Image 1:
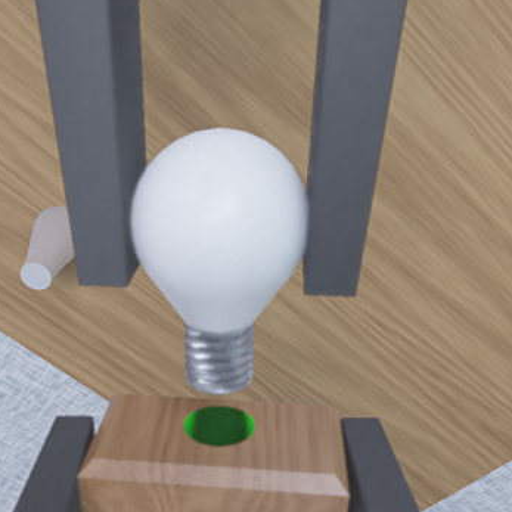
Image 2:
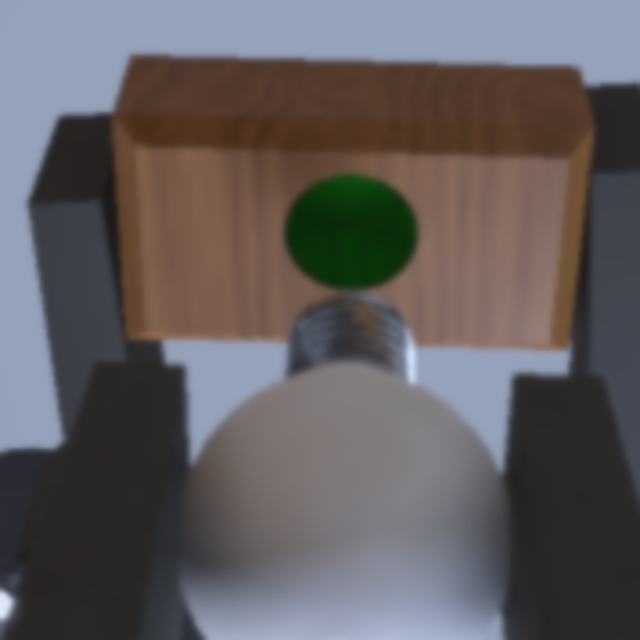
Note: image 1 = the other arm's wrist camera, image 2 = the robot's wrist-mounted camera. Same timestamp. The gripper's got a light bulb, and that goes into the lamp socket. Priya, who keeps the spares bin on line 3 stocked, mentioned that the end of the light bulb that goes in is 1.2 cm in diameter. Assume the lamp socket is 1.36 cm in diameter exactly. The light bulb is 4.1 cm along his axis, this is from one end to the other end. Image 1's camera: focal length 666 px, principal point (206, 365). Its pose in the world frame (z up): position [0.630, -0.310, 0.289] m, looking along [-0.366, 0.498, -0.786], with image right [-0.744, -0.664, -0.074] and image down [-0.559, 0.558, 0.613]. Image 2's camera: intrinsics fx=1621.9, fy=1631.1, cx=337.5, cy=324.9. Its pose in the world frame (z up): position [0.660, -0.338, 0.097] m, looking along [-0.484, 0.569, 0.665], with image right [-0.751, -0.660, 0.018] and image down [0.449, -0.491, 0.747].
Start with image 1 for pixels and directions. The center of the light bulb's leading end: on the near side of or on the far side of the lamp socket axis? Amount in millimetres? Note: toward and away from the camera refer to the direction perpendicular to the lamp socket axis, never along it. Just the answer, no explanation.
near side, 4 mm

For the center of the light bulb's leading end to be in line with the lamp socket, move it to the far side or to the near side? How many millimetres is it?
far side, 4 mm

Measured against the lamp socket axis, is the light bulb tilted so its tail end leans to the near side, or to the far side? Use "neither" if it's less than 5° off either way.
neither
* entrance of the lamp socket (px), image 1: (219, 425)
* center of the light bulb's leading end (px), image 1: (218, 377)
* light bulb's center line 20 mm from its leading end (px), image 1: (219, 269)
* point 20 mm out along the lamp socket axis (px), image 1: (220, 330)
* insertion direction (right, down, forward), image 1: [0.00, 0.87, 0.50]
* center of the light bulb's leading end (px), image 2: (349, 340)
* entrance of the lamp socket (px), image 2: (351, 234)
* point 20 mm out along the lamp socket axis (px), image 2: (347, 348)
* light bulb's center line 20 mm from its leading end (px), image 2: (346, 476)
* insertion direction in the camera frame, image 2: [0.02, -0.55, 0.83]
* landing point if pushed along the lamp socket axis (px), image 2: (351, 269)
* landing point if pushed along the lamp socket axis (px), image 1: (218, 437)
